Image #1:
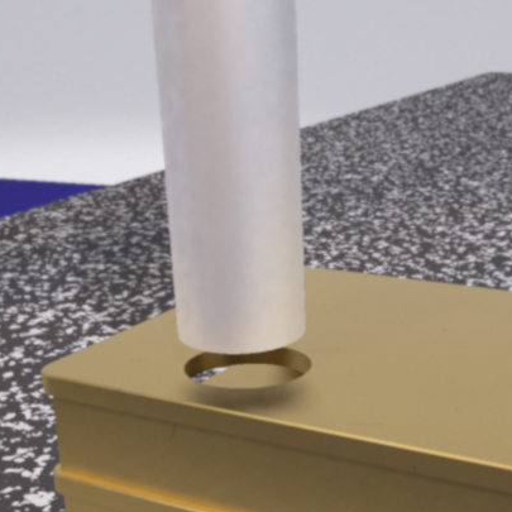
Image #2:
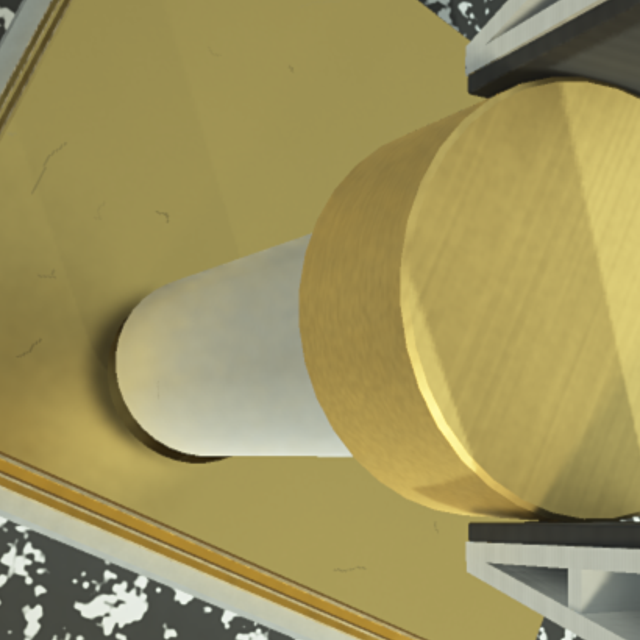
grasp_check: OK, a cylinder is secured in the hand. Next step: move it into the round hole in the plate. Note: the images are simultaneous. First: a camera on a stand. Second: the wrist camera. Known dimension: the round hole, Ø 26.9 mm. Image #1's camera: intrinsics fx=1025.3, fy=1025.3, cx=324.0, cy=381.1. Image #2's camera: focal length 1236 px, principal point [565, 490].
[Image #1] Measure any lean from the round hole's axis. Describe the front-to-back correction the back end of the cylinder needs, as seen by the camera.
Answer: Leaning away from the camera

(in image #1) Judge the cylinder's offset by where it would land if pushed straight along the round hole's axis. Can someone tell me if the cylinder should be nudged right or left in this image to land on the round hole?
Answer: It should be nudged right.

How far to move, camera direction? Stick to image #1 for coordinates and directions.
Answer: 1 mm toward the camera.

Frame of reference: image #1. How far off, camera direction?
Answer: 1 mm too far from the camera.

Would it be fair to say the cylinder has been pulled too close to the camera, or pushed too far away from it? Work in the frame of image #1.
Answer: pushed
